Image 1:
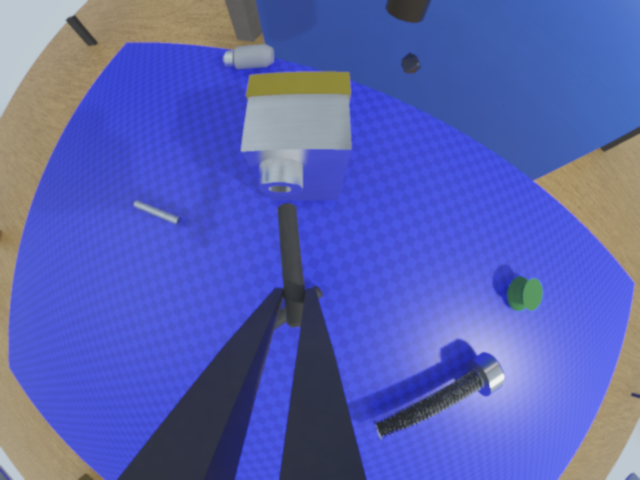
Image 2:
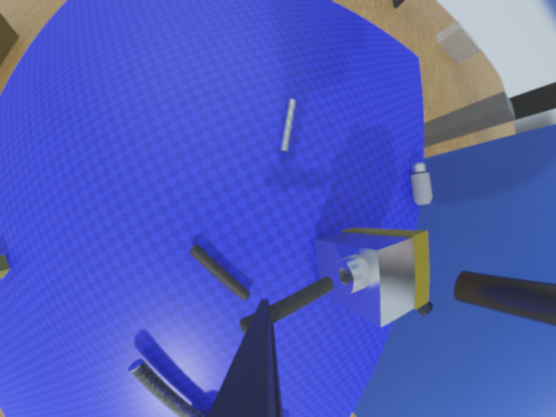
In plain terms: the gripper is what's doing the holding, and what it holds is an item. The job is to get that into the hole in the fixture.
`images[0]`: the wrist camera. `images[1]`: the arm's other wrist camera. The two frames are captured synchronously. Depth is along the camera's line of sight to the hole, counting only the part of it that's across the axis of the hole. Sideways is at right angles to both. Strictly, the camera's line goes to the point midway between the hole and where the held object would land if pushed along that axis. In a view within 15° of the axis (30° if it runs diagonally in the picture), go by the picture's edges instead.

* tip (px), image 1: [286, 205]
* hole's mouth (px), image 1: [280, 189]
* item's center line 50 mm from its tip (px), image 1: [295, 299]
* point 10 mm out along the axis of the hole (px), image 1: [279, 207]
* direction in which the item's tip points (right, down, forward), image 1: [-0.12, -0.93, 0.34]
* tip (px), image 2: [329, 282]
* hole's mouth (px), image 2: [343, 276]
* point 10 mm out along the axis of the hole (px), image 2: [330, 281]
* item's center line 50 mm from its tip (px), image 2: [262, 318]
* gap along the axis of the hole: 7 mm
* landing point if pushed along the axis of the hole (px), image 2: [339, 279]
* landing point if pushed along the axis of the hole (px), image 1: [287, 192]

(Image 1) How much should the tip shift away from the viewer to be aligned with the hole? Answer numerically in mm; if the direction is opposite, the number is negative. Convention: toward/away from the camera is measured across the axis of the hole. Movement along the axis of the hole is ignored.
-5

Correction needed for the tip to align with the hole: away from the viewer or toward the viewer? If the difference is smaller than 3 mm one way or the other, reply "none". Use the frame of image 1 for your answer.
toward

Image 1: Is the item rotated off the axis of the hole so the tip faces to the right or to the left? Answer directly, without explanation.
left

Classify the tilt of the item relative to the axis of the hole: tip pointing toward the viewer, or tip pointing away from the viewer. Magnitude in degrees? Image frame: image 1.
away, 13°

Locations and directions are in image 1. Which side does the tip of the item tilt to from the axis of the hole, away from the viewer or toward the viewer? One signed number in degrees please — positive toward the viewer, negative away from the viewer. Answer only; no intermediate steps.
-13

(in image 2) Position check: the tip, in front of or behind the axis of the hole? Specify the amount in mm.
behind, 6 mm

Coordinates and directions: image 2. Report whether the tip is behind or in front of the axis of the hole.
behind
